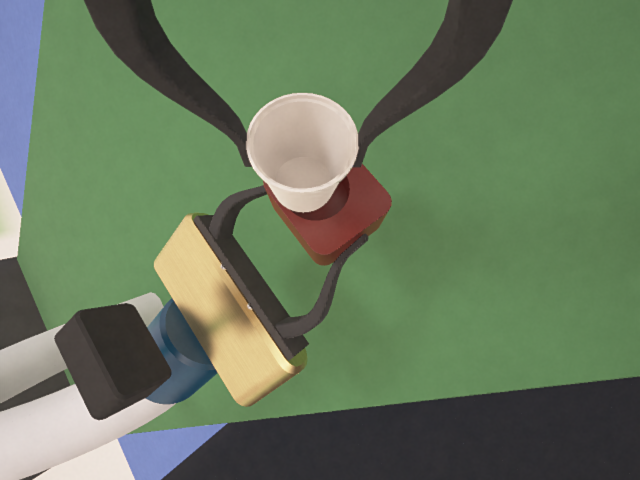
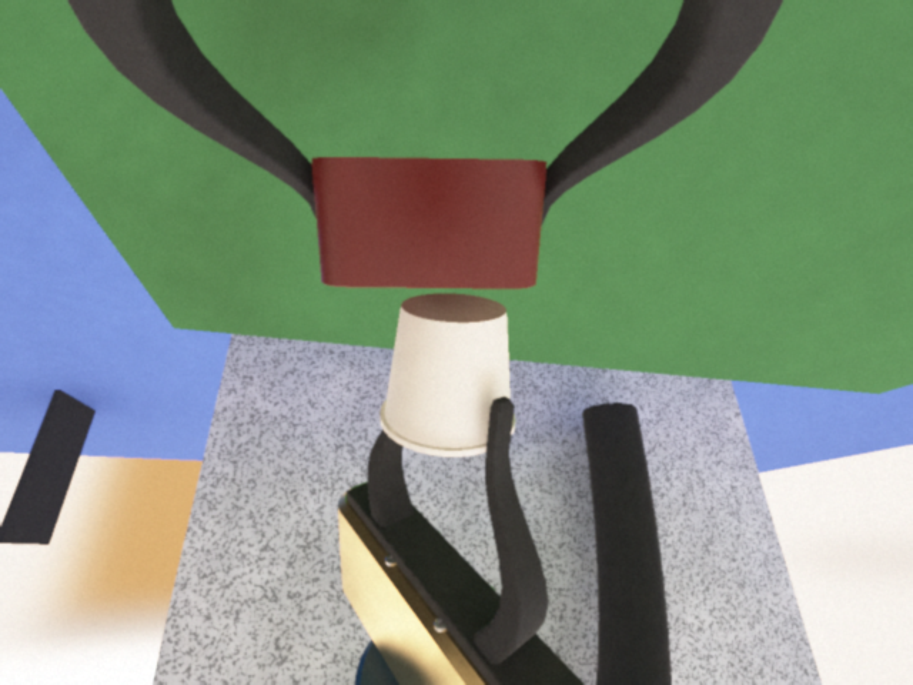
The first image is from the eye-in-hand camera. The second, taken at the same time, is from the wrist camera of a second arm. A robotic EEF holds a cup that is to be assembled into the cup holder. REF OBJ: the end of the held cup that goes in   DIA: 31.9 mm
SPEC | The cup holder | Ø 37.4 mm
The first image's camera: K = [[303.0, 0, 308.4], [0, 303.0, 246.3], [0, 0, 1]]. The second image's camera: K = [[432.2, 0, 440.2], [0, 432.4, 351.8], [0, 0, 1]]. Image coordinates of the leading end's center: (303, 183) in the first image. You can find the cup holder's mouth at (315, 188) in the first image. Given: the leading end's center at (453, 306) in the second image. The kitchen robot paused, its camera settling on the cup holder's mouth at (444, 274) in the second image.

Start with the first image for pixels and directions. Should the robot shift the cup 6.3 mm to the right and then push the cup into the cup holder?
No. Tilt the cup's back end 3° to the left, pivoting on its leading end. Then make that move, and guide it straight in.
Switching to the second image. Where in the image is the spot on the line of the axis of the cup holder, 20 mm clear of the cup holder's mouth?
(443, 336)
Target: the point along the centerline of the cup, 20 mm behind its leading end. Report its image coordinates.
(450, 366)
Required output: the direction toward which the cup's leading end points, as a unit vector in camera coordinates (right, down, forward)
[0.04, -0.93, -0.37]
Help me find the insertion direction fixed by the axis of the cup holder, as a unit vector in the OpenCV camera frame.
[0.01, -0.94, -0.34]
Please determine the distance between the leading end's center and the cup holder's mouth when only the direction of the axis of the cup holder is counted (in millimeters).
8.7
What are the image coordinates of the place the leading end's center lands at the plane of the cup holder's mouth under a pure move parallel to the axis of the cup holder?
(454, 277)
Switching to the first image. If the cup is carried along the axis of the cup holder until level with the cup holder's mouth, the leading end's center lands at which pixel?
(304, 190)
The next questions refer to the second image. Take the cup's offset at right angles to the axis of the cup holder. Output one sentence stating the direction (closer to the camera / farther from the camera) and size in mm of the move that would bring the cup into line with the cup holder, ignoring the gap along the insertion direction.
Move it 5.6 mm farther from the camera.
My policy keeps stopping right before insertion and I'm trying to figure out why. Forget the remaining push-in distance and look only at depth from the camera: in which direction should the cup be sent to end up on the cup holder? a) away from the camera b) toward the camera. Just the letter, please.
a
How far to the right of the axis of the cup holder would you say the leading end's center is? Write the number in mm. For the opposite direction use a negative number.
+3.0
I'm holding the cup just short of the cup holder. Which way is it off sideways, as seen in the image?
Right.
